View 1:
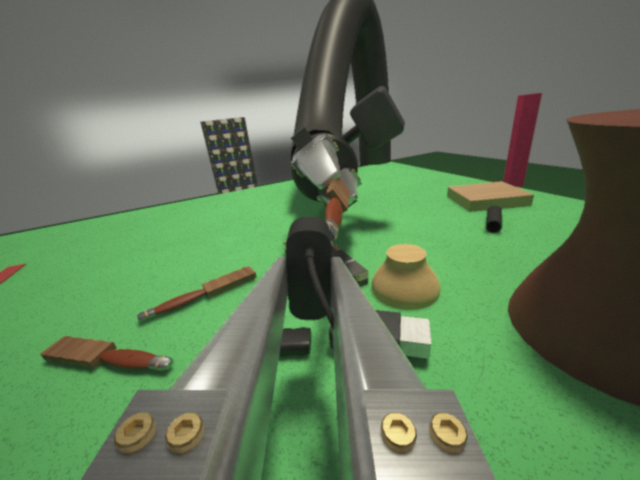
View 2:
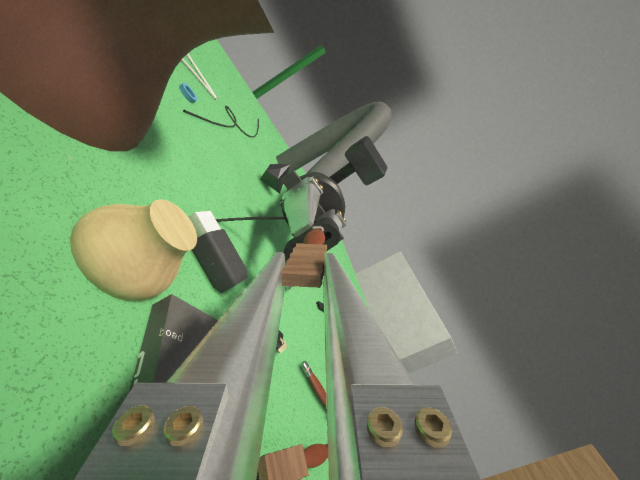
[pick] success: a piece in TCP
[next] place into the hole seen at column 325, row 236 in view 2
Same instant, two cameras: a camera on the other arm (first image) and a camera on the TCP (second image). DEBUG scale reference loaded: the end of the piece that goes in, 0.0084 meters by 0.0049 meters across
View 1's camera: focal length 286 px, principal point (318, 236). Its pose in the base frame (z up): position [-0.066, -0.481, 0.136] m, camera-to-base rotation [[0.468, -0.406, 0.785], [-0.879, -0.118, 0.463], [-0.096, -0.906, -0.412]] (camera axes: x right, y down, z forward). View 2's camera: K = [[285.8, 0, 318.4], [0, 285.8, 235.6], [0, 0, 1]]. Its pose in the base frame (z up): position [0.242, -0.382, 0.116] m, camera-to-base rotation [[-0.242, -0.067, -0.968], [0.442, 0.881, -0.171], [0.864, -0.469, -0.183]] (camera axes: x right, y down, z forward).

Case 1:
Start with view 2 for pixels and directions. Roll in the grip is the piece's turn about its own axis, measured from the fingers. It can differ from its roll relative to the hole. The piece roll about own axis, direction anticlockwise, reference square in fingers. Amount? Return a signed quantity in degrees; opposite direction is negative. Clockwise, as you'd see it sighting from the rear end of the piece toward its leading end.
0
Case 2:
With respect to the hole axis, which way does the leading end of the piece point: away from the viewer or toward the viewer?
away
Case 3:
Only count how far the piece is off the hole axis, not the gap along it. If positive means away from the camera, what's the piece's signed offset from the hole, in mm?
-7.1 mm
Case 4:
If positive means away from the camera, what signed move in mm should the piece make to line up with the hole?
+7.1 mm
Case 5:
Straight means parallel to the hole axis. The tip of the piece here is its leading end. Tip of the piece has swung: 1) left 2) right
2
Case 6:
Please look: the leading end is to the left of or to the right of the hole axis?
left
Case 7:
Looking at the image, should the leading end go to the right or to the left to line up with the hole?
right
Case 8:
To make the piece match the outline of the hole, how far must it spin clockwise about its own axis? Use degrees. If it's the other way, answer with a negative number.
-37
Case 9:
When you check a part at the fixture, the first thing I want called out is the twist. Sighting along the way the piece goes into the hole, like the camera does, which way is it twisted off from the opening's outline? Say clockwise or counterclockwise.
clockwise
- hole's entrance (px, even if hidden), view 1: (310, 235)
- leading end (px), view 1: (329, 235)
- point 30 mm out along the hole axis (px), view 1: (312, 213)
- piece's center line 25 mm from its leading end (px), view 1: (333, 216)
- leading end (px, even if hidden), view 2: (317, 228)
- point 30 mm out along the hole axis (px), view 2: (326, 253)
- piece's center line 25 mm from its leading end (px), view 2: (315, 237)
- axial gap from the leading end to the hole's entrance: 2.3 mm
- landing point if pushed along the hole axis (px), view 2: (317, 227)
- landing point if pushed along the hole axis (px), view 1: (329, 237)
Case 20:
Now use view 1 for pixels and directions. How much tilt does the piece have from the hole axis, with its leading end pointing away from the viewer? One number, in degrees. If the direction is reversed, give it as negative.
0
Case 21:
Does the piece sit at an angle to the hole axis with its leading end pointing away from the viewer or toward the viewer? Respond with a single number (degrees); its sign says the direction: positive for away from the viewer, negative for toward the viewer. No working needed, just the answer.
0
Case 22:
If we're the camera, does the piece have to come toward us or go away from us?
toward us
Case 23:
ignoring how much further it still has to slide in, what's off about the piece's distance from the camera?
it's too far
